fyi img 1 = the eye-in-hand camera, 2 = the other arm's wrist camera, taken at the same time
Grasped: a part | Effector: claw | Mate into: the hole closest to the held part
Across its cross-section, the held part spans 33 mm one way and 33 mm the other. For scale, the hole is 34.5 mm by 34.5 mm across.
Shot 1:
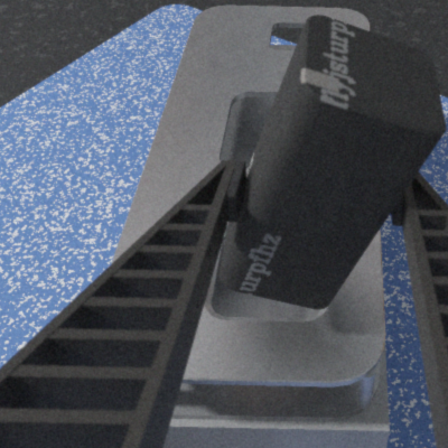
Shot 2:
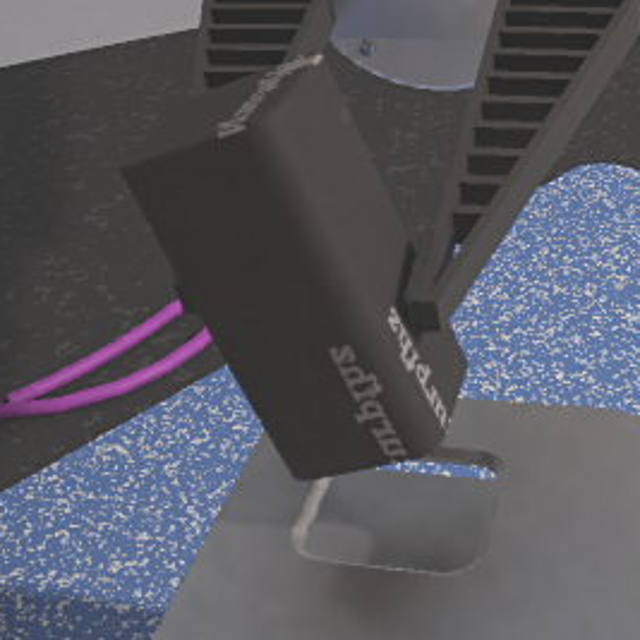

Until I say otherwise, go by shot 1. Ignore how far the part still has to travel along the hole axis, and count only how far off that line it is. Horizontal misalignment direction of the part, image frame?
right
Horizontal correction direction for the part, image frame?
left
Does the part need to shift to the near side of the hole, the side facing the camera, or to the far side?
far
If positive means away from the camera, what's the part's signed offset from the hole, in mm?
-7.0 mm
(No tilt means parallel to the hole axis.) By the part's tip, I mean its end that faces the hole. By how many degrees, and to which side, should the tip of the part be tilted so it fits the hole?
20° to the right
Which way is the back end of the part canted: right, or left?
It's canted right.
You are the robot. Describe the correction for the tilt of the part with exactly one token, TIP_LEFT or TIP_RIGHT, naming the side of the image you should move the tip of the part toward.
TIP_RIGHT
